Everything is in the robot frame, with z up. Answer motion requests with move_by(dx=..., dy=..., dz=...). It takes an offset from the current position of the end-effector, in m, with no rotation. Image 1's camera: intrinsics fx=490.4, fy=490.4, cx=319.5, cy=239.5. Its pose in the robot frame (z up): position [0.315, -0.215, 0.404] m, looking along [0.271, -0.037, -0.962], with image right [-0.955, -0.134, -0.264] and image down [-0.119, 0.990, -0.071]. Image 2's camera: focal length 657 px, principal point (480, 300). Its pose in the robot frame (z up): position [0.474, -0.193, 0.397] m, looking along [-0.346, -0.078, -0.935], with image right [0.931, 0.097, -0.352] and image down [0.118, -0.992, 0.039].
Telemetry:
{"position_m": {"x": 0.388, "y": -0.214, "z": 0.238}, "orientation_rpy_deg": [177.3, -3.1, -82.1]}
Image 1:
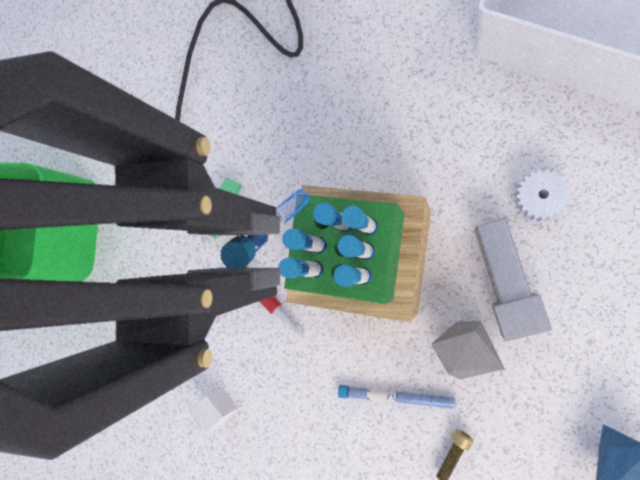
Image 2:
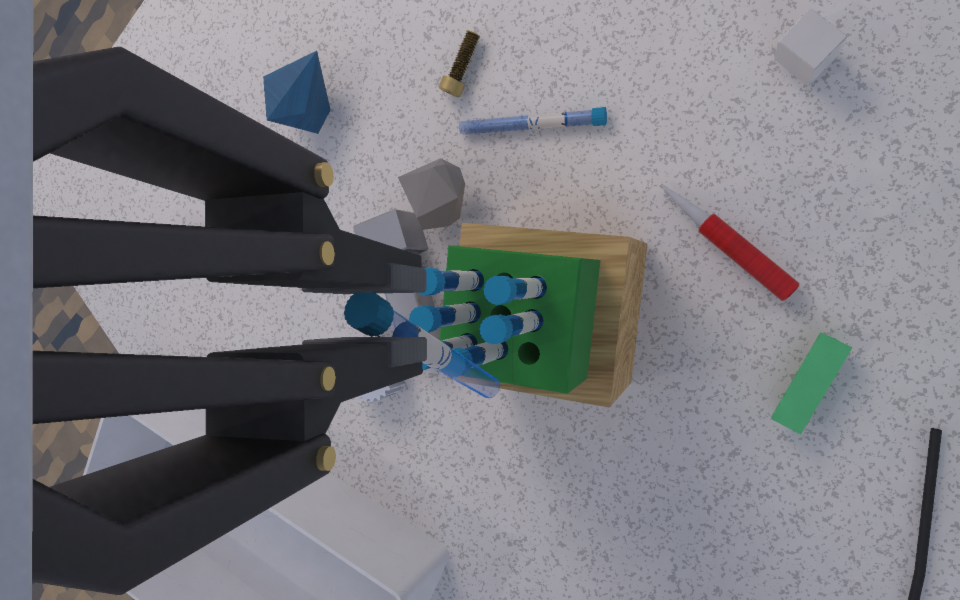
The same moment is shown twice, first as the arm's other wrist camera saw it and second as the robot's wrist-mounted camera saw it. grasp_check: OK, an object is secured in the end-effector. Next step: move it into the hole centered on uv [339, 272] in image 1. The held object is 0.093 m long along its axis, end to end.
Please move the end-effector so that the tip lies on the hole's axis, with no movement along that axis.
move_by(dx=-0.014, dy=0.037, dz=0.000)

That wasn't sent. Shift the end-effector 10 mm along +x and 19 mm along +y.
move_by(dx=0.010, dy=0.019, dz=0.000)

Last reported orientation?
[177.3, -3.1, -82.1]
